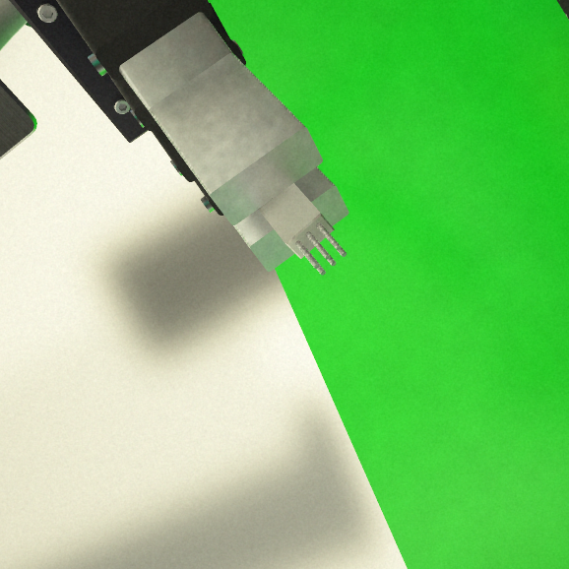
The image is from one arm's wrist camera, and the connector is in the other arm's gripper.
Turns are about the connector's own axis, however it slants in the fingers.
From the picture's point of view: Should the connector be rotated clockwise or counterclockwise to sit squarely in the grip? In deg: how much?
clockwise, 7°
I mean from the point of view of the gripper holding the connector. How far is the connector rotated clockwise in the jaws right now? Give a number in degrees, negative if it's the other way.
7
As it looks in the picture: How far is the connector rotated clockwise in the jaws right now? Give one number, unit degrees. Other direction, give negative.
-7
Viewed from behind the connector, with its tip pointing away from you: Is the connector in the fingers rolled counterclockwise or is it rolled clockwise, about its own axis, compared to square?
clockwise
